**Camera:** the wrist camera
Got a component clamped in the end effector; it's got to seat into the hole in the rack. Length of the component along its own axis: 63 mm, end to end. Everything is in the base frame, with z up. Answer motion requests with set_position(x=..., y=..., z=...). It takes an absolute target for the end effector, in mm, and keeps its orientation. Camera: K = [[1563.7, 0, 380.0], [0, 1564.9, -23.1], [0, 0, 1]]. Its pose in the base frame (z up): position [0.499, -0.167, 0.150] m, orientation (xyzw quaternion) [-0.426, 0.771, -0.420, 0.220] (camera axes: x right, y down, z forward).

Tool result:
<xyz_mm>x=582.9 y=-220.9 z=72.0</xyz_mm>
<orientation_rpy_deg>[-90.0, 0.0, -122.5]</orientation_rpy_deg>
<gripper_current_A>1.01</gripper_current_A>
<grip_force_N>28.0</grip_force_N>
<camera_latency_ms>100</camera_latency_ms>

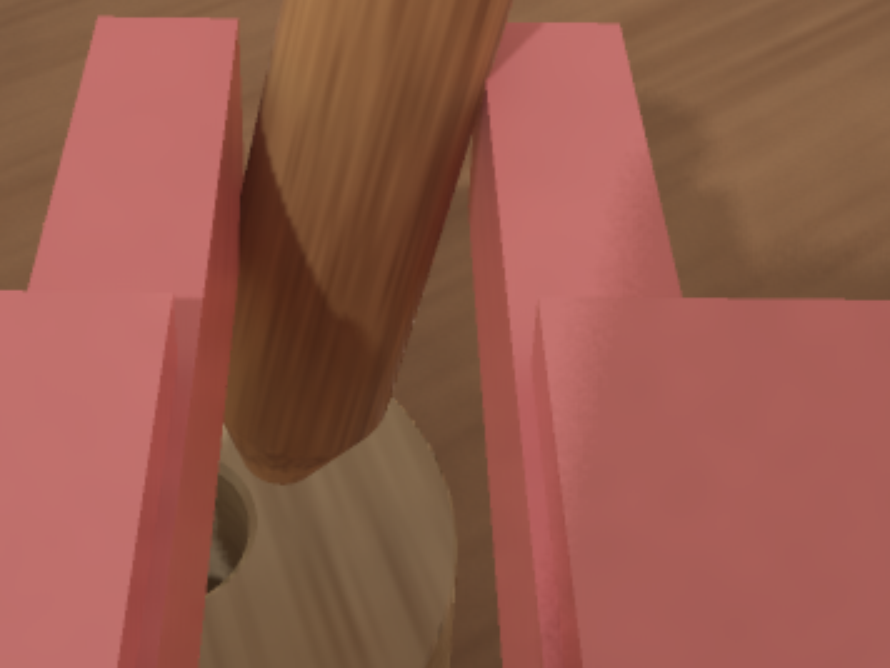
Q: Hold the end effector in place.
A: set_position(x=582.9, y=-220.9, z=72.0)
